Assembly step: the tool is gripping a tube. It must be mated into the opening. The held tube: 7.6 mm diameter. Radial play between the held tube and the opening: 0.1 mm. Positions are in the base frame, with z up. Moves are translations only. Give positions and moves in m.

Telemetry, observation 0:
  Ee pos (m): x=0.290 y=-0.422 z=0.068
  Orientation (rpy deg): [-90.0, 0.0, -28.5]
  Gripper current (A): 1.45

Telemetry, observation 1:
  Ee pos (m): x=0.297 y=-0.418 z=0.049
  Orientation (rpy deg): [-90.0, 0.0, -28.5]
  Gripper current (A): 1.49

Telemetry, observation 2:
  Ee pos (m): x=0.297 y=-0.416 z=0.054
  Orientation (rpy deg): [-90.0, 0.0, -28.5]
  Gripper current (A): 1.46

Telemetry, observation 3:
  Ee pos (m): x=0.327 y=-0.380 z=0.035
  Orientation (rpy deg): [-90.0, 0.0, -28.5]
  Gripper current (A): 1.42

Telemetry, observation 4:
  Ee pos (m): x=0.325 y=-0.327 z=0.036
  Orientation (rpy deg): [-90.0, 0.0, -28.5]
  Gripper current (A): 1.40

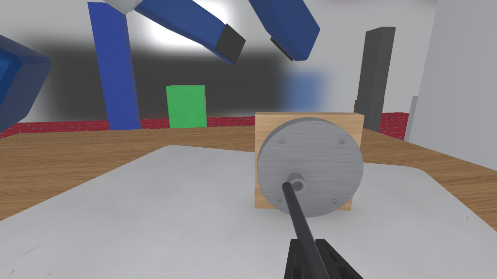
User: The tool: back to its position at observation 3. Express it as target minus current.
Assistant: x=0.002 y=-0.053 z=-0.001
